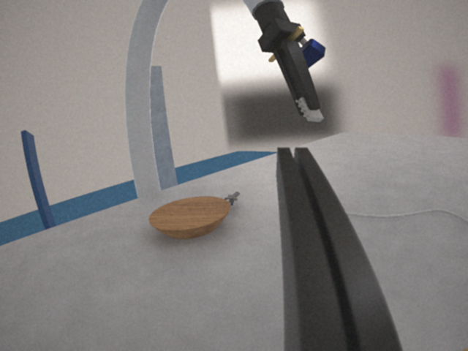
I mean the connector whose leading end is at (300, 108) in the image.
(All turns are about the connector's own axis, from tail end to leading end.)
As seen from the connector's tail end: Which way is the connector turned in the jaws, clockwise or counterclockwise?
clockwise
